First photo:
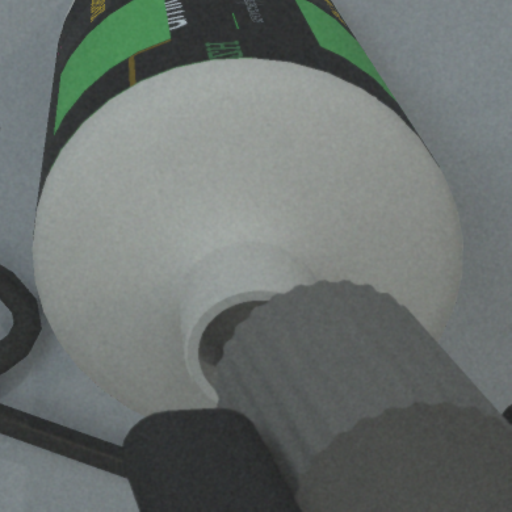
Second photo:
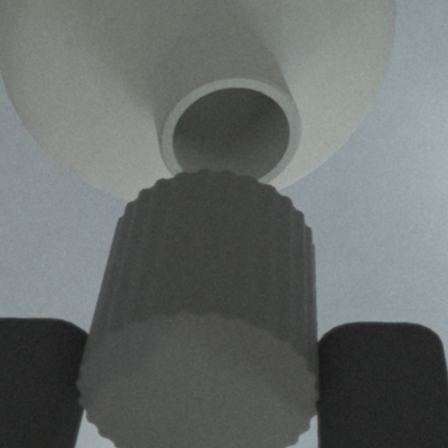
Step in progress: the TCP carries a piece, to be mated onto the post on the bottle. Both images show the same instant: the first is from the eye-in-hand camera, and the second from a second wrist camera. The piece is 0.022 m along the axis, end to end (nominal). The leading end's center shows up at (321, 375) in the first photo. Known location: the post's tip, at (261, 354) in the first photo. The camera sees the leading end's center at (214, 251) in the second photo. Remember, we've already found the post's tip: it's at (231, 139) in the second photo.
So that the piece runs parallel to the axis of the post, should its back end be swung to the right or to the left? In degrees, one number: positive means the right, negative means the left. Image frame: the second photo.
+12
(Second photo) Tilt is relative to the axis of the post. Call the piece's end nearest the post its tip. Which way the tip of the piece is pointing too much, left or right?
It points too much to the right.
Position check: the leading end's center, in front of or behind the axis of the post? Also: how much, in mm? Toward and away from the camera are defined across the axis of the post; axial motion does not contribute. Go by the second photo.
5.4 mm behind
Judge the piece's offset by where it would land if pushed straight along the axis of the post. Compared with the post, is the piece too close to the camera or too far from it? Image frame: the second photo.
Too far
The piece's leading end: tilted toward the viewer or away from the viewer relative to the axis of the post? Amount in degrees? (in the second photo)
2° away
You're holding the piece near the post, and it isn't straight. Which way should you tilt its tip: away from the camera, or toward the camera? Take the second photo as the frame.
toward
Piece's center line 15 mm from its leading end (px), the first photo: (379, 461)
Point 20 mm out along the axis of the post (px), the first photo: (283, 455)
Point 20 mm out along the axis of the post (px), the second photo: (260, 238)
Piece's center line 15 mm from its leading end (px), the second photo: (204, 343)
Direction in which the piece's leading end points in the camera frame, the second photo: [0.00, -0.61, 0.79]
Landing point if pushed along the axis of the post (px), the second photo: (199, 183)
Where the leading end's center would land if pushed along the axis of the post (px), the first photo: (302, 311)
